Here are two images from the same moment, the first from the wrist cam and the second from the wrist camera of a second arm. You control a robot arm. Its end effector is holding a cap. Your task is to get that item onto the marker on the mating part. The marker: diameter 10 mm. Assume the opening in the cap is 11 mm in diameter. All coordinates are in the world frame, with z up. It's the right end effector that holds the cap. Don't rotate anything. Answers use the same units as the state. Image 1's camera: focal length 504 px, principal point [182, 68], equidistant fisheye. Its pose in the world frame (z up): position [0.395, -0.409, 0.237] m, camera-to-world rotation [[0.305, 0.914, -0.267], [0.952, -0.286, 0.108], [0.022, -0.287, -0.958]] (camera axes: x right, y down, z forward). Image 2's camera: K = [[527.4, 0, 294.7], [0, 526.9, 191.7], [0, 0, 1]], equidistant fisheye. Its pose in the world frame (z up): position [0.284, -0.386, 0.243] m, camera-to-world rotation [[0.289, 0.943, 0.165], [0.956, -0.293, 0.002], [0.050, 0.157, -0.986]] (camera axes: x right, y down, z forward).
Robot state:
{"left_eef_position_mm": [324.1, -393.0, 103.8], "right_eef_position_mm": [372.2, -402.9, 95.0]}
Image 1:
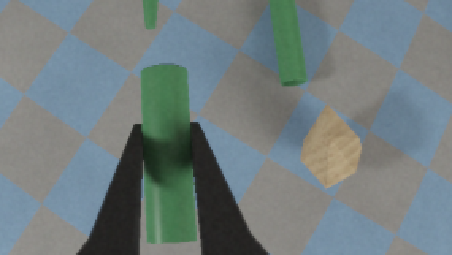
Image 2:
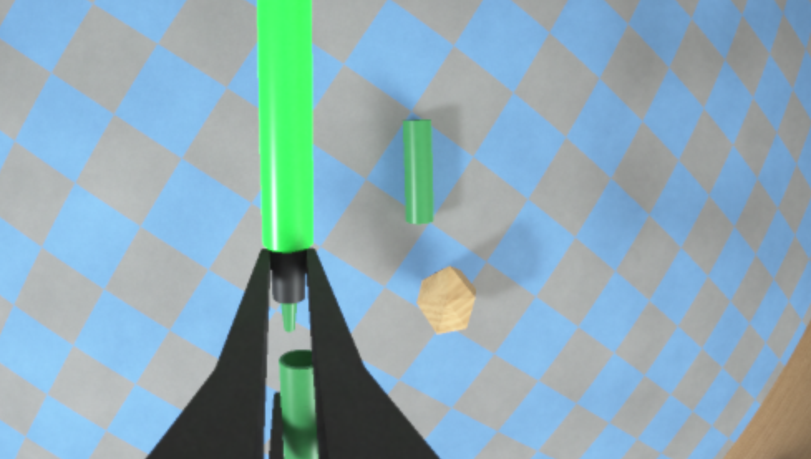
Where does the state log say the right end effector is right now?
[372.2, -402.9, 95.0]
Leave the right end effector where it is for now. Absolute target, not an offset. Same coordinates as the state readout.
[372.2, -402.9, 95.0]
